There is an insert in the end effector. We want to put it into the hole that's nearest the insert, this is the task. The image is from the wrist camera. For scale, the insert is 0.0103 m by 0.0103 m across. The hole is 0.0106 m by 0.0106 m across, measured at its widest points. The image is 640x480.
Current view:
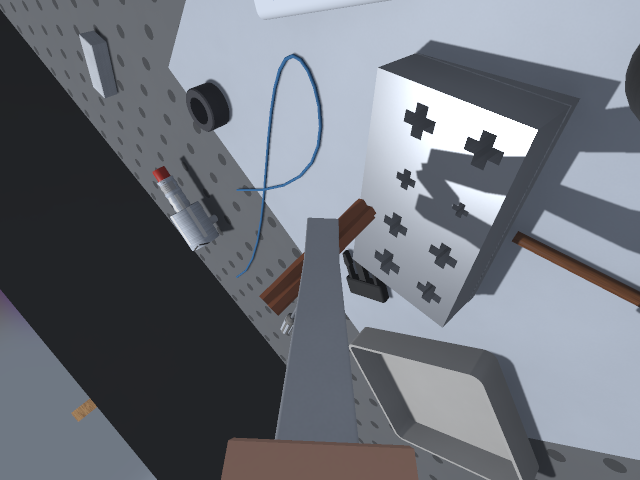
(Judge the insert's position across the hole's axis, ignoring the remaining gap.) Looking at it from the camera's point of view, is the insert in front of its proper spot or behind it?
front

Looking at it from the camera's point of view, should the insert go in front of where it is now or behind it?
behind

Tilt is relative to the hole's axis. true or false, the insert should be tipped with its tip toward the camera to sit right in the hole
false

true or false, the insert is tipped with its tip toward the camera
true

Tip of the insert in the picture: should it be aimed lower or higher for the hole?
lower

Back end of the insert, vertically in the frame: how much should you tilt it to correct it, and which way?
11.7°, up

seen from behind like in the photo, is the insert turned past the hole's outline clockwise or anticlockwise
anticlockwise

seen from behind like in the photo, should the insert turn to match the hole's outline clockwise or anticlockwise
clockwise

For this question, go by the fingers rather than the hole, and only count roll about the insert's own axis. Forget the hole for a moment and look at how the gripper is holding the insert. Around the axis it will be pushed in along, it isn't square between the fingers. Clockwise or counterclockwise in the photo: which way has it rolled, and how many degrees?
counterclockwise, 29.5 degrees

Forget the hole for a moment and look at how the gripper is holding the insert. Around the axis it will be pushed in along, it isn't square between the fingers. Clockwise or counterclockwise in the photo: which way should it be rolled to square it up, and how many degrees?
clockwise, 29.5 degrees

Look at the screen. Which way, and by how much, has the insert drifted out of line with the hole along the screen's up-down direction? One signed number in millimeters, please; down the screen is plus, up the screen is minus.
+1.4 mm

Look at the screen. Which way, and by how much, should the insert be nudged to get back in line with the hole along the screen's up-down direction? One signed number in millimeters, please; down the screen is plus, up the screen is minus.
-1.4 mm
